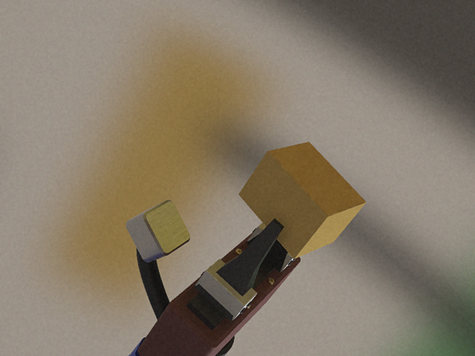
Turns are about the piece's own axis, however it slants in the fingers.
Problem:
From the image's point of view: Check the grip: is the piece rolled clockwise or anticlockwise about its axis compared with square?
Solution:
clockwise
